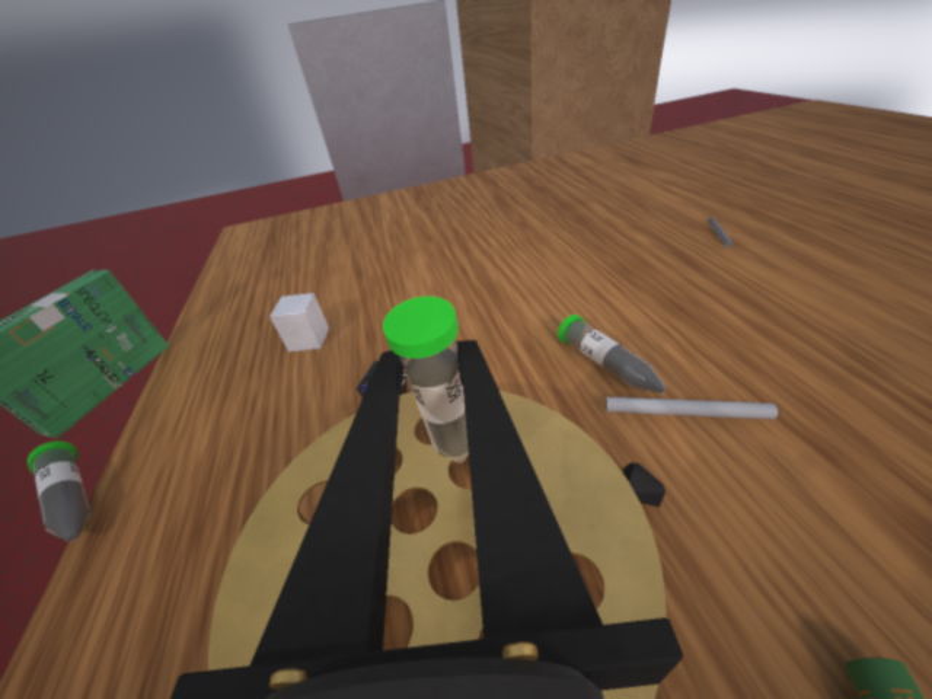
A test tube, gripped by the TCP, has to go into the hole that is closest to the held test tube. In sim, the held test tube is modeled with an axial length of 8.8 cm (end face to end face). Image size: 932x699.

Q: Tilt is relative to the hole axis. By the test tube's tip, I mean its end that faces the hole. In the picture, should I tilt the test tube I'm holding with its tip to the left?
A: Yes
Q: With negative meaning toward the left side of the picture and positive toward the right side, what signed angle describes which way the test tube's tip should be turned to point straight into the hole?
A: -2°
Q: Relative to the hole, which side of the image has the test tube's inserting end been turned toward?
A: Right
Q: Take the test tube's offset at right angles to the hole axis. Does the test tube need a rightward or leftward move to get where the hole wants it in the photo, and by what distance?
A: Rightward, 4.0 mm
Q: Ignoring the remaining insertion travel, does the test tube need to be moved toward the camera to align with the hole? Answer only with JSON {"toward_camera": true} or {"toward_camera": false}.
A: {"toward_camera": false}
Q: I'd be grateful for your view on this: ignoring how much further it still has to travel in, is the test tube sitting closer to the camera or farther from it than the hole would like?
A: closer
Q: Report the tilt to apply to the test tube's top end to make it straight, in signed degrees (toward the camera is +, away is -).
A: -4°
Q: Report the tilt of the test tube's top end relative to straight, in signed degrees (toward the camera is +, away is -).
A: +4°
